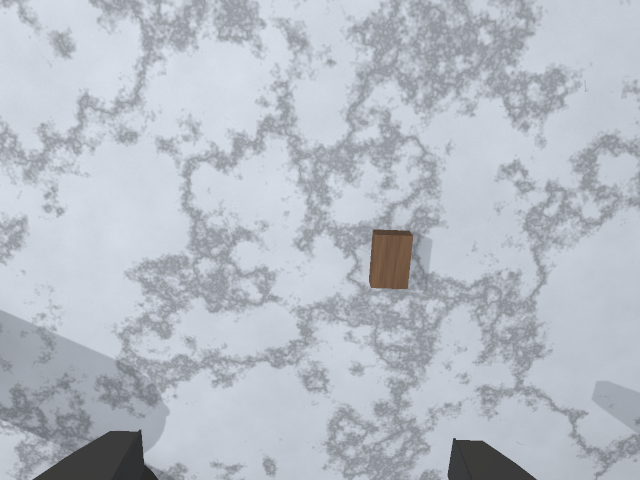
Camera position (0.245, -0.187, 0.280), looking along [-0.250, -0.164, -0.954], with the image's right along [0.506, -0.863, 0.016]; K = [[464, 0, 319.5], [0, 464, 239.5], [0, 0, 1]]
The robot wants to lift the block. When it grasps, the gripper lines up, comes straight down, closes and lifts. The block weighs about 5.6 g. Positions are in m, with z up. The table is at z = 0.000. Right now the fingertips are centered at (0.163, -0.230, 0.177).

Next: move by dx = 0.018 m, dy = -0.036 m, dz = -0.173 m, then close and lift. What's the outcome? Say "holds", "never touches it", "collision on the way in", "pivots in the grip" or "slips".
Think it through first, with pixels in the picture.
Open fingertips: (303, 250) and (435, 255)
Their height above the table: 0.004 m
Way in: clear.
The fingers overlap it by 0.007 m from their tips.
Width at the pads: 0.022 m
Once gripped, the pads press on it head-on.
Weight: about 5.6 g
Center of mass: (390, 259), 0.003 m horizontally from the middle of where it's gripped
The pads can hold that.
Answer: holds
